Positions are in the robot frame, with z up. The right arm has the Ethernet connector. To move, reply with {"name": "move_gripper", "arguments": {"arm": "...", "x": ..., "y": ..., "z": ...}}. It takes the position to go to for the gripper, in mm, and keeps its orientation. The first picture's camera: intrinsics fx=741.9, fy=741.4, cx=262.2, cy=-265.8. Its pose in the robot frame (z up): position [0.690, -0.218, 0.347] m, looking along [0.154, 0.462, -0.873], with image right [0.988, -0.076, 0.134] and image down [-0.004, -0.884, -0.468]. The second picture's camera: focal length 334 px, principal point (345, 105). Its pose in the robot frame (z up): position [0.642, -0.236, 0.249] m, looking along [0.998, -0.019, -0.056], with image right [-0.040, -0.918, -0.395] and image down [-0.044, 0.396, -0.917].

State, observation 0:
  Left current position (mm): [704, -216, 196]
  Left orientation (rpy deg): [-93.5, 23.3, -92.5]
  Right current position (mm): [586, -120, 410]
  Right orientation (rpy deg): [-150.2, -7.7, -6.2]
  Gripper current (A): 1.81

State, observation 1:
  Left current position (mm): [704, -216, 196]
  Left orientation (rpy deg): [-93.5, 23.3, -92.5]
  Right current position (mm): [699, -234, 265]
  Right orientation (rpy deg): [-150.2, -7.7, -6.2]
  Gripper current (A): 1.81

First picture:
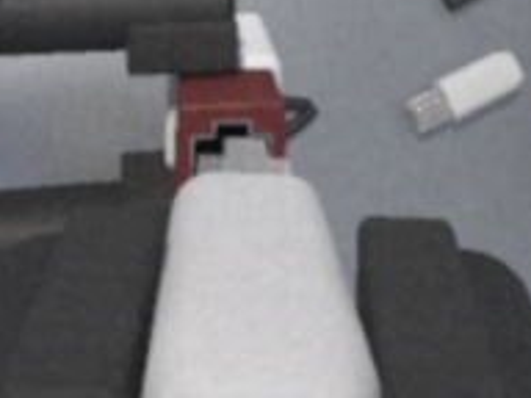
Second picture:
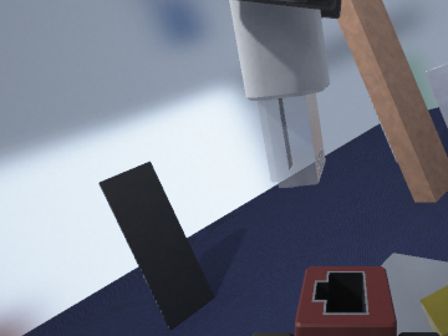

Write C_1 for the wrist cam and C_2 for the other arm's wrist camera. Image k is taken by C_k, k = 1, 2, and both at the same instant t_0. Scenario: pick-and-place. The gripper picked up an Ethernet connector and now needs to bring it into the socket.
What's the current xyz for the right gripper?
[699, -234, 265]

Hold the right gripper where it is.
{"name": "move_gripper", "arguments": {"arm": "right", "x": 699, "y": -234, "z": 265}}

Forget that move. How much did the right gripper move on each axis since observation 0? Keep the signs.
[113, -114, -145]
